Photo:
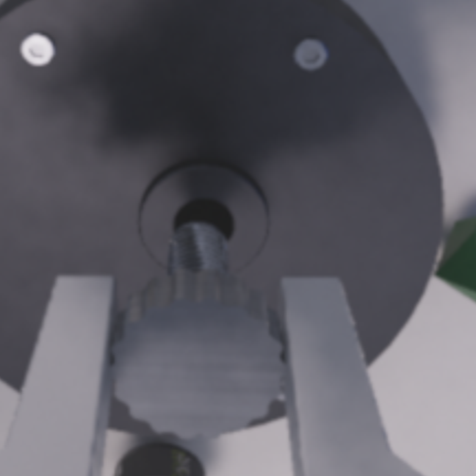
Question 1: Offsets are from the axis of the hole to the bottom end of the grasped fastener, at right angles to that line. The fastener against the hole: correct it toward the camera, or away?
away

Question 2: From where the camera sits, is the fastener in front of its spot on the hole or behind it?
in front

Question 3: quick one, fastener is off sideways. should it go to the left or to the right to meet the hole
to the right

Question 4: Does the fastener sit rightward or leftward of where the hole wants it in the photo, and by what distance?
Leftward, 1.1 mm

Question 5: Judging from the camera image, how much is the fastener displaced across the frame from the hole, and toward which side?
1.1 mm toward the left
